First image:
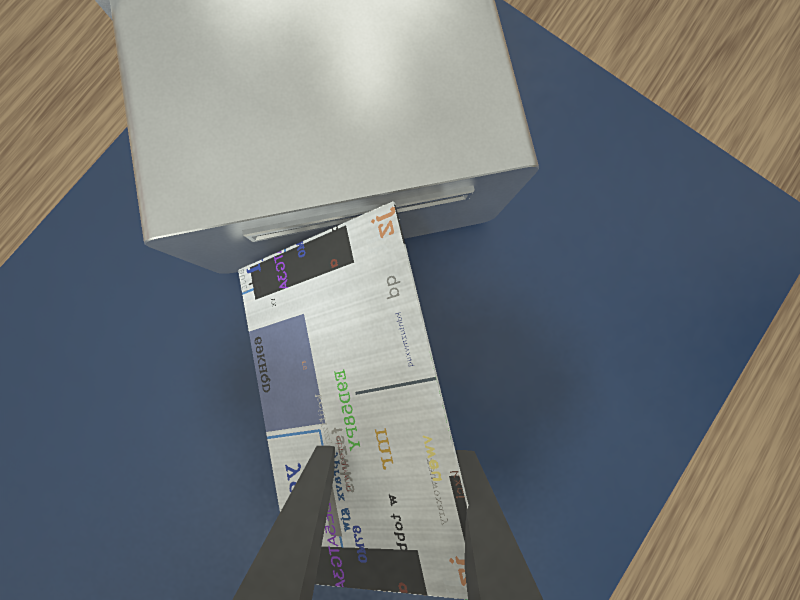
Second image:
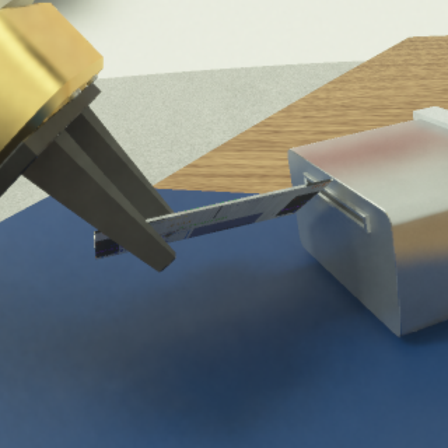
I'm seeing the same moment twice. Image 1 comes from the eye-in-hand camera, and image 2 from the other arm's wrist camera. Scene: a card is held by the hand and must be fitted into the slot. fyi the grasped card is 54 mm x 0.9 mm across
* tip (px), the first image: (307, 239)
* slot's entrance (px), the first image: (362, 217)
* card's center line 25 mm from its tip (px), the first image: (326, 331)
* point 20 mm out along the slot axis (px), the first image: (377, 292)
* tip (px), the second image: (312, 197)
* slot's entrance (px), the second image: (331, 200)
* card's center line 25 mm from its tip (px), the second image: (251, 211)
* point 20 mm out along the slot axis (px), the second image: (281, 213)
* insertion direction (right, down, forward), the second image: [0.92, -0.24, 0.30]
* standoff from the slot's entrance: 2.1 mm
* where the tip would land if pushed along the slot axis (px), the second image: (317, 196)
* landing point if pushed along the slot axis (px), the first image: (306, 231)

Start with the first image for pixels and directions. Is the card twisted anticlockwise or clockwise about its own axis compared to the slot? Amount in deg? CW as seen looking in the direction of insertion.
30 degrees anticlockwise

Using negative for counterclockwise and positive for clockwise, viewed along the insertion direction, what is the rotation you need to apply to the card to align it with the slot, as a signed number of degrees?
+30°

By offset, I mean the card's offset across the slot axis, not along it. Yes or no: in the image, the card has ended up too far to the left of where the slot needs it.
Yes

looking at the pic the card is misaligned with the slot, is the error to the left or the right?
to the left

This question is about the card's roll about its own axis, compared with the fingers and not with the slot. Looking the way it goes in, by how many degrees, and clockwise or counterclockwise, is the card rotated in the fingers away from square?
It's rotated 29° counterclockwise away from square.

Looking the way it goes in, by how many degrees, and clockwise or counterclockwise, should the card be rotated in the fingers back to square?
It should be rotated 29° clockwise back to square.

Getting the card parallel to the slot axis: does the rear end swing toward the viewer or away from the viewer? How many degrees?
2 degrees away

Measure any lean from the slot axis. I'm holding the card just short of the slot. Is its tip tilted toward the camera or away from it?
Away from the camera.

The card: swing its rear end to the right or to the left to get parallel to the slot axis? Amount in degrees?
1 degree left

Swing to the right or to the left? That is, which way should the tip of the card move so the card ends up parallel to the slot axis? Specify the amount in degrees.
1 degree right

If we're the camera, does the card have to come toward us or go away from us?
toward us

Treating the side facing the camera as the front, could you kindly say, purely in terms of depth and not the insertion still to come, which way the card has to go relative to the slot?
Toward the front

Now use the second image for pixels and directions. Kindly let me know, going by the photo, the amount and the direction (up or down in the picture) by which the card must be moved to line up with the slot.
Down, 2.9 mm
